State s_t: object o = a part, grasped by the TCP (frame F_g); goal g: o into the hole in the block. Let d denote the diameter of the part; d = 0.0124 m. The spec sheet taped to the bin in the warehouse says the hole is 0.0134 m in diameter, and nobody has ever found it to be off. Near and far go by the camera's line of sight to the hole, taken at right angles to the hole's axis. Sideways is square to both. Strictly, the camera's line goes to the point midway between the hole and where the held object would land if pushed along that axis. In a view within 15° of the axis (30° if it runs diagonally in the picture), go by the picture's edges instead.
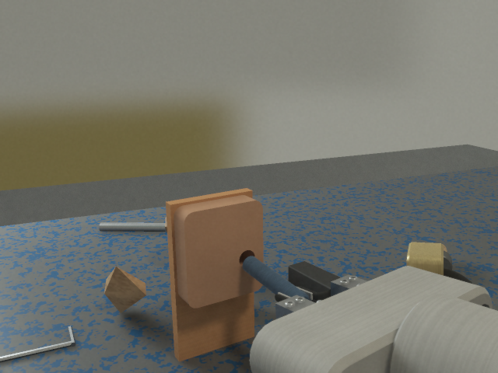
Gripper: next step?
Swing the part's tail end 2.4 degrees toward the top of the picture and 6.5 degrees toward the viewer, pivoting on its leading end. Shift the part 2.0 mm toward the top of the picture and 2.0 mm toward the viewer. Then slide it straight in.
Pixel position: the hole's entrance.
[247, 258]
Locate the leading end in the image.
[248, 263]
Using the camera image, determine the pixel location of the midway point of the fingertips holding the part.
[286, 292]
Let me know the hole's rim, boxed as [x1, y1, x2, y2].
[239, 250, 254, 267]
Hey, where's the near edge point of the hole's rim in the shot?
[241, 254]
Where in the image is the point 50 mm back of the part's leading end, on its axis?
[291, 294]
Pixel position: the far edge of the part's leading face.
[252, 265]
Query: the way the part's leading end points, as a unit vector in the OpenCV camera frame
[-0.56, -0.31, 0.77]
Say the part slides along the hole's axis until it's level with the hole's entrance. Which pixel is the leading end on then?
[247, 262]
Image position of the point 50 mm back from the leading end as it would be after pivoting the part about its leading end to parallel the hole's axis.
[287, 288]
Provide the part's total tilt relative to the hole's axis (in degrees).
7.0 degrees
